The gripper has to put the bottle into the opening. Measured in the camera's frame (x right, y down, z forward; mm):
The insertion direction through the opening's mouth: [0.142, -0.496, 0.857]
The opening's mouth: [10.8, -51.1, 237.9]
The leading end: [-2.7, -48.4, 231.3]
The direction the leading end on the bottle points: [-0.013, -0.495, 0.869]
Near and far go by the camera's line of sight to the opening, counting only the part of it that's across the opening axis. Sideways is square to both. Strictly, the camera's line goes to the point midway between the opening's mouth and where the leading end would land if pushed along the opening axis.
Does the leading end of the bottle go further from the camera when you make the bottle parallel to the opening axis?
no
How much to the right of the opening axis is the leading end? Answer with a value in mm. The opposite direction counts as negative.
-11.9
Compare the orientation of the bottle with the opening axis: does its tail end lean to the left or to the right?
right
